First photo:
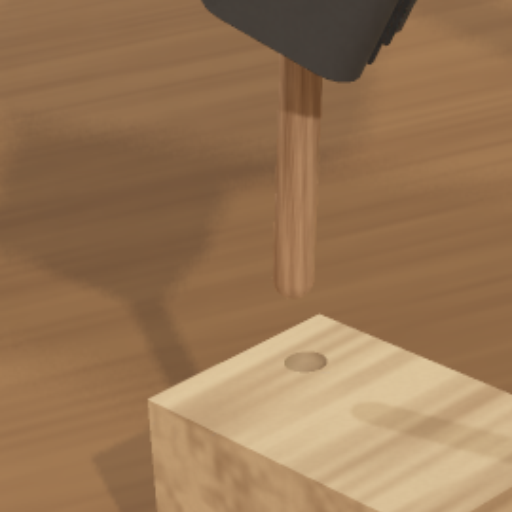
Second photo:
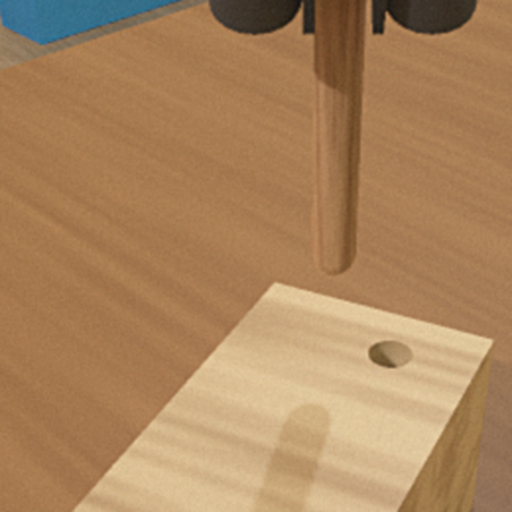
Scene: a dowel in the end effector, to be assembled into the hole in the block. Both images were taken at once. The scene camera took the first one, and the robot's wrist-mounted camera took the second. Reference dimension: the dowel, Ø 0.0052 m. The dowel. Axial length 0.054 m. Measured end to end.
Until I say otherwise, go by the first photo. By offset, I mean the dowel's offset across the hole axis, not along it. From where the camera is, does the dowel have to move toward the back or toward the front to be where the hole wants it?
back

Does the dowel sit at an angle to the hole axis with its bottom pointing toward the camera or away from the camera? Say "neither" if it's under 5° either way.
neither

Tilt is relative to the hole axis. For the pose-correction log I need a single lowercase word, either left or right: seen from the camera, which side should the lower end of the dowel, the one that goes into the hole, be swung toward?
right

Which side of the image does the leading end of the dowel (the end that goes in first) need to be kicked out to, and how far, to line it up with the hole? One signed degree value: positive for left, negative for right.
-5°

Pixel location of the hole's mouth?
(305, 361)

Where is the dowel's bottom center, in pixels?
(292, 296)

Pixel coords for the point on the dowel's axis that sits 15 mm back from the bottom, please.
(296, 189)

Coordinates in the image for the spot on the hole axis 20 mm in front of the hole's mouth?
(299, 224)

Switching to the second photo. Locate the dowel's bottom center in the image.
(333, 270)

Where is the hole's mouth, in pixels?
(390, 354)

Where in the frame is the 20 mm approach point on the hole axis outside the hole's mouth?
(398, 216)

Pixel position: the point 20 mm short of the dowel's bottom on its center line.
(336, 121)

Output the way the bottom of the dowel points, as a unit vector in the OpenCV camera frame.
[0.00, 0.74, 0.68]

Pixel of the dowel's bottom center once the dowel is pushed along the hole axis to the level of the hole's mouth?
(331, 361)

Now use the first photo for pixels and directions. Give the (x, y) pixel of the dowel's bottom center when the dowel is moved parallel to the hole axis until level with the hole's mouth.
(297, 390)
